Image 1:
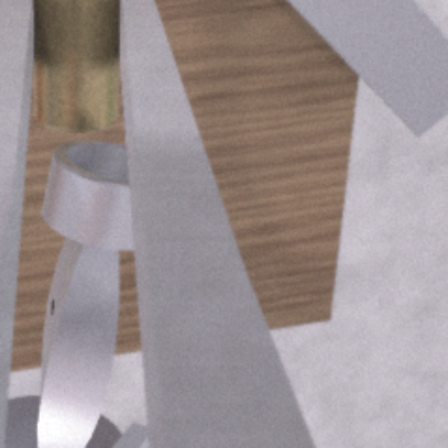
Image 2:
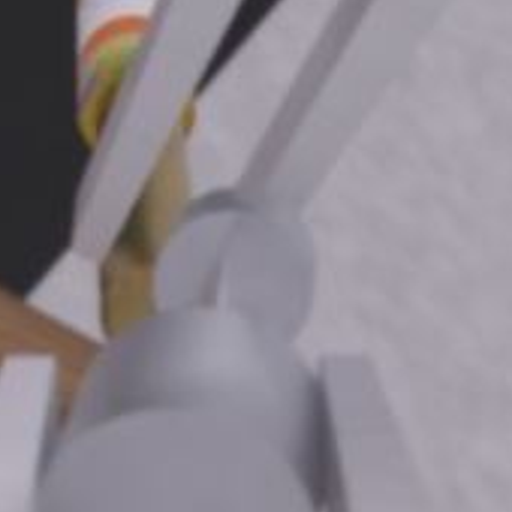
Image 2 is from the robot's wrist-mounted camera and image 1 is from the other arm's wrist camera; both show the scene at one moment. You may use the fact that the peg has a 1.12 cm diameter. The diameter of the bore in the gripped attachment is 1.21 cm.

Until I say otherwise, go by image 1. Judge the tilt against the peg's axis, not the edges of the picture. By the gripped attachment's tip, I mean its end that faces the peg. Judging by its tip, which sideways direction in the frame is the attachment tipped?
Right
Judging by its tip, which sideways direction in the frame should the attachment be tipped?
Left
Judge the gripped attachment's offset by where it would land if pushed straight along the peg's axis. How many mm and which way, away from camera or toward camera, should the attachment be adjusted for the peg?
10.1 mm away from the camera.
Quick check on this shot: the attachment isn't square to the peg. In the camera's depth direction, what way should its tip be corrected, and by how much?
Toward the camera, 2°
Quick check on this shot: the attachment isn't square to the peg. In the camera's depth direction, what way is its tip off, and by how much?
Away from the camera, 2°
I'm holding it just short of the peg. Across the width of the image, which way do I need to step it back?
To the left.
